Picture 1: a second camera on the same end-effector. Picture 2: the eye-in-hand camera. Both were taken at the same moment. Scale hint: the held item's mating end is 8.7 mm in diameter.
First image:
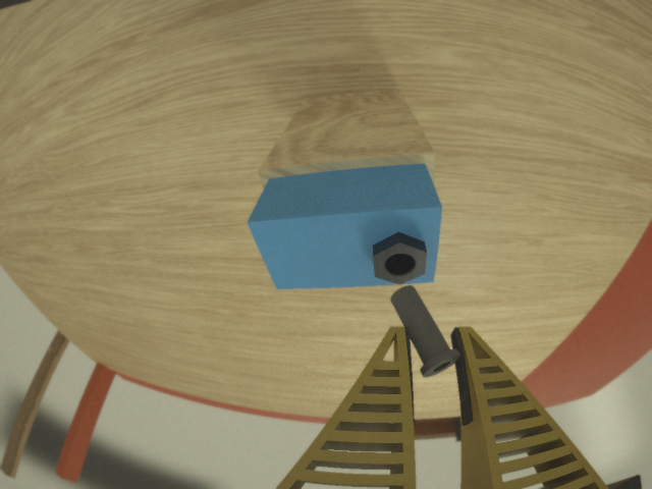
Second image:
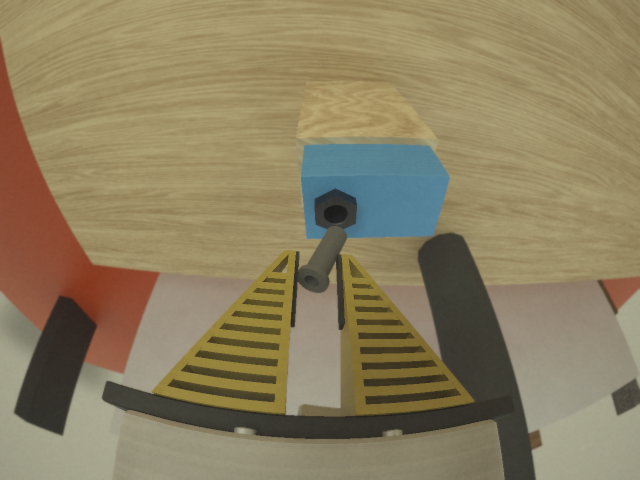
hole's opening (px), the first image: (400, 265)
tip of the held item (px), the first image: (402, 294)
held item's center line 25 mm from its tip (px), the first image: (439, 362)
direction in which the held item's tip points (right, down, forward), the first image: [-0.28, -0.66, 0.70]
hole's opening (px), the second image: (335, 215)
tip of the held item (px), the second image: (337, 234)
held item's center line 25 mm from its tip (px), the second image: (313, 278)
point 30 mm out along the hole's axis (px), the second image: (338, 268)
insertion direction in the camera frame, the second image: [0.00, -0.71, 0.71]
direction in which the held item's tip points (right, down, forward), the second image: [0.37, -0.61, 0.70]
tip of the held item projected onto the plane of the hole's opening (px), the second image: (335, 214)
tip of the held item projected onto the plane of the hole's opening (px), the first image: (400, 265)

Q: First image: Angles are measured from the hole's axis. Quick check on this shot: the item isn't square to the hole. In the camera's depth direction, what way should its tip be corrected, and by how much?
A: Away from the camera, 6.4°

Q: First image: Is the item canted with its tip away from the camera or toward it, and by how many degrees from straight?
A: Tip toward the camera, 6.4°

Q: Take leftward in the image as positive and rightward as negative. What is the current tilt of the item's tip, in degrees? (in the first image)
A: 20.9°
